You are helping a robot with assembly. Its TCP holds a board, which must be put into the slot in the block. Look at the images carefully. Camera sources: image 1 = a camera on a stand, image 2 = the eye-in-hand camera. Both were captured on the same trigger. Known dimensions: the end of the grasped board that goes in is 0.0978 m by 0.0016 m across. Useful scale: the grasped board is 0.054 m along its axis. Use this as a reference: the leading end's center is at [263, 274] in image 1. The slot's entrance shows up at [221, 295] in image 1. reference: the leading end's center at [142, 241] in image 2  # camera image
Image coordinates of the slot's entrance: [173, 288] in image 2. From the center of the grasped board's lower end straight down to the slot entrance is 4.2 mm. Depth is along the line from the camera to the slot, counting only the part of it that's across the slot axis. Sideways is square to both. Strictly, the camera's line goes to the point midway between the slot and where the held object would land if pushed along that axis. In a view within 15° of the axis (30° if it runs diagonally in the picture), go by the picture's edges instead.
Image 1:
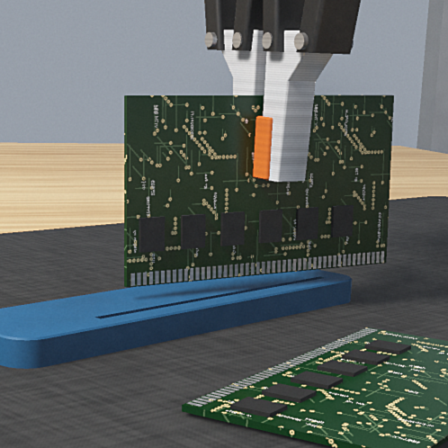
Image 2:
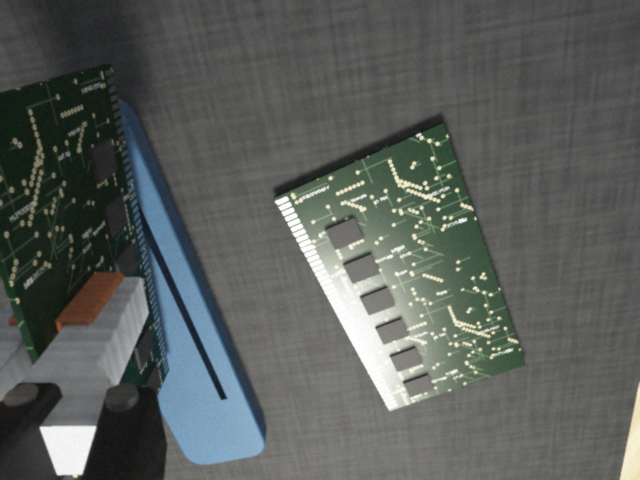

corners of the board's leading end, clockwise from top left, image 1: [131, 286], [377, 262], [380, 263], [134, 287]
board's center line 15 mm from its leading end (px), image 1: [265, 225]
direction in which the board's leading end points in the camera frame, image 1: [-0.01, 0.98, 0.21]
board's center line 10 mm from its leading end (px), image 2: [129, 258]
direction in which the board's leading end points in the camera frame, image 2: [0.02, -0.46, 0.89]
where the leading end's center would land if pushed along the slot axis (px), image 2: [147, 235]
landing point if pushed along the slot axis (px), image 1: [263, 287]

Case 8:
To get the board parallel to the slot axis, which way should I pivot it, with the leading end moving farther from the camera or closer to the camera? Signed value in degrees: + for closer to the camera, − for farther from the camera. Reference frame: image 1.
-1

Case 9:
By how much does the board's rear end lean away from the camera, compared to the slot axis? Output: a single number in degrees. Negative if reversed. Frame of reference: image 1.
1

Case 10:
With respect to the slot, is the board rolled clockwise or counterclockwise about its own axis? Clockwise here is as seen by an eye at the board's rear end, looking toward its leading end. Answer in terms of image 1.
clockwise

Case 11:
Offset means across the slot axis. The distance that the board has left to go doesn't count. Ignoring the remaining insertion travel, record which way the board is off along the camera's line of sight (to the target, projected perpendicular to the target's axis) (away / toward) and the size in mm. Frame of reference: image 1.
Away, 15 mm

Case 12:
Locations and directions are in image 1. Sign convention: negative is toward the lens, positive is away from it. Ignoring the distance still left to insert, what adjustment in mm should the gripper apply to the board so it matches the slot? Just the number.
-15

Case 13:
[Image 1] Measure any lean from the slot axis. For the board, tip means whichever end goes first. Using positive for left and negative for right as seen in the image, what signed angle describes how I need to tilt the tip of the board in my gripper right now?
2°

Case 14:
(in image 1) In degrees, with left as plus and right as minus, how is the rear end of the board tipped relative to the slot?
+2°

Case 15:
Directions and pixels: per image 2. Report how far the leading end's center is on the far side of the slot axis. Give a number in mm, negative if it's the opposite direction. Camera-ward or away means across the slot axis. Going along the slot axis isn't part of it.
-13

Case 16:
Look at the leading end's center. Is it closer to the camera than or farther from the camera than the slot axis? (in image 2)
closer
